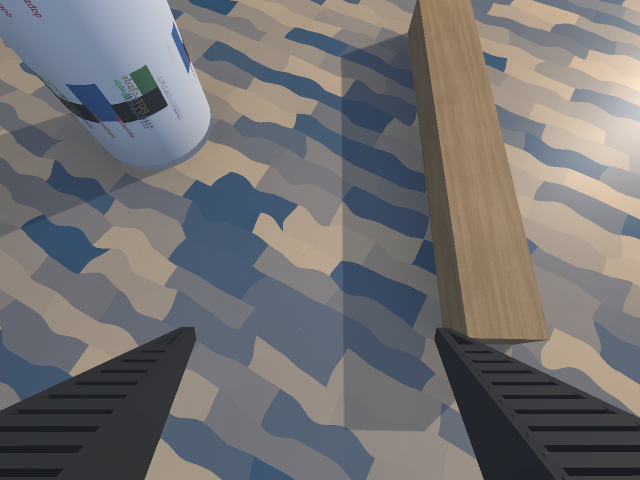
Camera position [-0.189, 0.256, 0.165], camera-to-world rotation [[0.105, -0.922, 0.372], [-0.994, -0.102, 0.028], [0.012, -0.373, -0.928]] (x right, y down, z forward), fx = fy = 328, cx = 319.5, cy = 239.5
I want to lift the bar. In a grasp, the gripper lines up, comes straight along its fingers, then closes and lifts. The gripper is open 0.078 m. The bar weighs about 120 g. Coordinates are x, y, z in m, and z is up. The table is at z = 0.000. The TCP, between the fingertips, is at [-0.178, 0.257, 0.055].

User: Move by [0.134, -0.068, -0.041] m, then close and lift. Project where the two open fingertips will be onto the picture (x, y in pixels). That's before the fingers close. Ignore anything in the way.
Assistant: [389, 118] and [521, 119]

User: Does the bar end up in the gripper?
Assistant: Yes

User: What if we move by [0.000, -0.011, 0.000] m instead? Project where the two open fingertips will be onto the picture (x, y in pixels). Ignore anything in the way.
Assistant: [230, 336] and [470, 337]

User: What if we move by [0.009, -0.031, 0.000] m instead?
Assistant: [295, 315] and [529, 315]

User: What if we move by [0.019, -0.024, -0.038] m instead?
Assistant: [286, 305] and [459, 306]

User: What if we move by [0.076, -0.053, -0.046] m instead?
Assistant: [356, 207] and [501, 208]
